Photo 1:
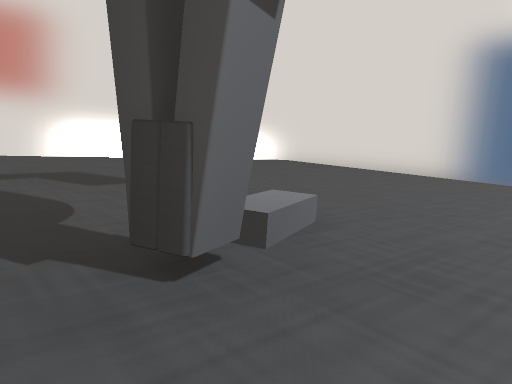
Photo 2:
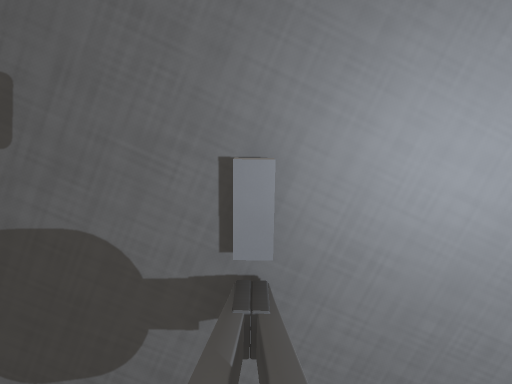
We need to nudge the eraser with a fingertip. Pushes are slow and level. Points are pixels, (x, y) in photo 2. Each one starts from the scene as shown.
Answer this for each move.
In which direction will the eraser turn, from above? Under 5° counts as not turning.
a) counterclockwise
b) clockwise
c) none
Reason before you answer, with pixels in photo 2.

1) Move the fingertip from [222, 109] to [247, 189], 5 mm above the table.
Center of mass: [253, 208]
The line of the push goes through the center of mass.
That leaves almost no lever to turn it.
Answer: c

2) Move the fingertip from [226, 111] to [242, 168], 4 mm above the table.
Center of mass: [253, 208]
The line of the push goes through the center of mass.
That leaves almost no lever to turn it.
Answer: c

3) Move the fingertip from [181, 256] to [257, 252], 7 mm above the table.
Center of mass: [253, 208]
Looking along the push, its line passes 24 mm right of the center of mass.
Pushing on the right turns it counterclockwise.
Answer: a

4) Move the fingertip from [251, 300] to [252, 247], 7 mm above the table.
Center of mass: [253, 208]
The line of the push goes through the center of mass.
That leaves almost no lever to turn it.
Answer: c

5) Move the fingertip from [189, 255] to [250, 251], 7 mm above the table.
Center of mass: [253, 208]
Looking along the push, its line passes 23 mm right of the center of mass.
Pushing on the right turns it counterclockwise.
Answer: a

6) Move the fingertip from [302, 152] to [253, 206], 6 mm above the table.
Center of mass: [253, 208]
Looking along the push, its line passes 1 mm right of the center of mass.
The fingertip meets that side 50° from head-on, so it slides along it, and the force ends up right of the center of mass.
That turns it counterclockwise.
Answer: a

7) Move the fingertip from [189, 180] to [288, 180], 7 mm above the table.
Center of mass: [253, 208]
Looking along the push, its line passes 15 mm left of the center of mass.
Pushing on the left turns it clockwise.
Answer: b

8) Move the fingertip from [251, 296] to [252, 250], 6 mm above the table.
Center of mass: [253, 208]
The line of the push goes through the center of mass.
That leaves almost no lever to turn it.
Answer: c
